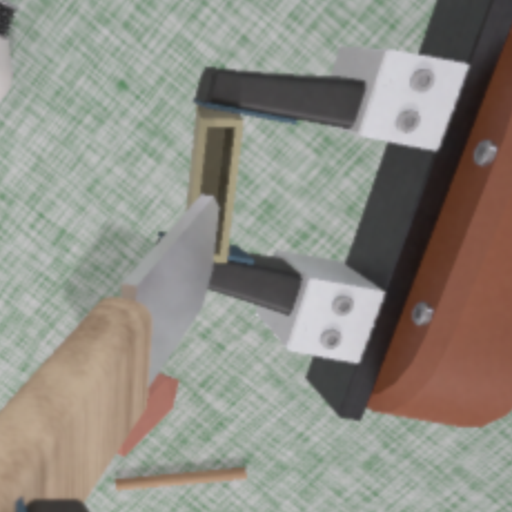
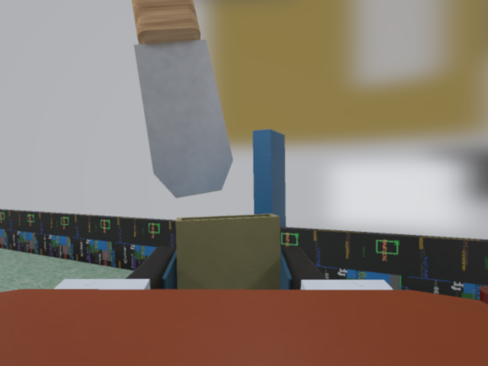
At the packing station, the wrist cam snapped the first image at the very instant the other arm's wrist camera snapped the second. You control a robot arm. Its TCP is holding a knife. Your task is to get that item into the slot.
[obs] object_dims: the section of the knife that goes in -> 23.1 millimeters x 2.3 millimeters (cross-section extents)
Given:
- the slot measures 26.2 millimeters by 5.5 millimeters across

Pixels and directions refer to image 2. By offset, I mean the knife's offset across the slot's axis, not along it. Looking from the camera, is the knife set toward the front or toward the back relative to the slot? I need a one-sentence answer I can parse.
It is set toward the front.
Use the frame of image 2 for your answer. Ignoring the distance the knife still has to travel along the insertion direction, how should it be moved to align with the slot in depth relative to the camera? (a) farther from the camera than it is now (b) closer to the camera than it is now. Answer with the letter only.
a
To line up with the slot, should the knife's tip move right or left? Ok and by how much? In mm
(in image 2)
Right, 7.9 mm
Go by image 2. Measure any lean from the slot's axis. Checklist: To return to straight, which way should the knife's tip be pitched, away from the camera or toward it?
The tip should be pitched 15° away from the camera.
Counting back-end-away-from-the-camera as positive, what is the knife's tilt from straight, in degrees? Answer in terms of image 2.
15 degrees
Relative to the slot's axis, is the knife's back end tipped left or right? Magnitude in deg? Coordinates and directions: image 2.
Left, 10 degrees
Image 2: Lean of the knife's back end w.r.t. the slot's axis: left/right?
Left
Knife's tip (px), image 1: [212, 238]
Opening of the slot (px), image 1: [213, 192]
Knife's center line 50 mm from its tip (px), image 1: [128, 349]
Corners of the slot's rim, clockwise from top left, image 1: [207, 126], [235, 127], [220, 255], [193, 253]
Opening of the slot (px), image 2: [227, 217]
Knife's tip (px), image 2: [199, 193]
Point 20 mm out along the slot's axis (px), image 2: [225, 148]
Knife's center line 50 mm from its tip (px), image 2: [171, 47]
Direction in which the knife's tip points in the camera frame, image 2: [0.21, 0.95, -0.24]
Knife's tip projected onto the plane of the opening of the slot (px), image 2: [199, 218]
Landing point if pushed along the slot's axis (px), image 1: [211, 230]
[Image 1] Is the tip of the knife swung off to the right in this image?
Yes.
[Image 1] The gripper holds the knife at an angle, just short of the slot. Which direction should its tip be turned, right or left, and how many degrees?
Left, 16 degrees
